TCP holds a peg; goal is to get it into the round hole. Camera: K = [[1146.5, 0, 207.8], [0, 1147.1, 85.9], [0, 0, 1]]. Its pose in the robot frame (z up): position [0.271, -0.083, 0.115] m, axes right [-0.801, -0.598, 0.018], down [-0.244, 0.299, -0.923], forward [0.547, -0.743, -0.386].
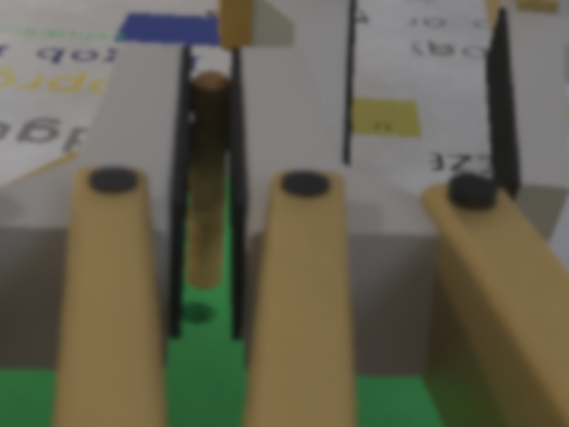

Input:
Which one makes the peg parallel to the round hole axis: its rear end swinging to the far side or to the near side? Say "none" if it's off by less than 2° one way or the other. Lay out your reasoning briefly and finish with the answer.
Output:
Bottom at [204, 283]
20 mm back along its center line: [209, 148]
If it were straight, that would be at [206, 148]
The difference has a component of 0.4 px to the near side
At about 3.44 px/mm, that's 0.4 / 3.44 = 0.1 mm
Its rear end leans asin(0.1 / 20) = 0° that way
Final answer: none

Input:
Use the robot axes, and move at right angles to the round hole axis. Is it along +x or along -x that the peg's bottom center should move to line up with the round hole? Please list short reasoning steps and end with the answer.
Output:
Move right ≈ -1.0 mm, along [-0.80, -0.60, 0.00]
Move to the far side ≈ 0.0 mm, along [0.60, -0.80, 0.00]
x: -1.0 × -0.8 + 0.0 × 0.6 = 0.8 mm
Final answer: +x

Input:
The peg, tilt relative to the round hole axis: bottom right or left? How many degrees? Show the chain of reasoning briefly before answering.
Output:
Bottom at [204, 283]
20 mm back along its center line: [209, 148]
If it were straight, that would be at [206, 148]
The difference has a component of 2.5 px right
At about 7.9 px/mm, that's 2.5 / 7.9 = 0.3 mm
Its rear end leans asin(0.3 / 20) = 1° that way, so its bottom points left
Final answer: 1° left

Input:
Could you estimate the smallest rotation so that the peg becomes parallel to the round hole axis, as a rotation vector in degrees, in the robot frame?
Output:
[0, 1, 0]

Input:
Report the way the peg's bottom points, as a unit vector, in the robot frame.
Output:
[0.02, 0.00, -1.00]
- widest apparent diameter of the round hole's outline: 39 px
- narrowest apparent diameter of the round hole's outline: 22 px
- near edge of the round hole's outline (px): [195, 321]
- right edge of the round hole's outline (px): [215, 310]
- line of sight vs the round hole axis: 56°
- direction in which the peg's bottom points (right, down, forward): [-0.03, 0.92, 0.39]
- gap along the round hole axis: 4.3 mm
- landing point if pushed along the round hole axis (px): [203, 310]
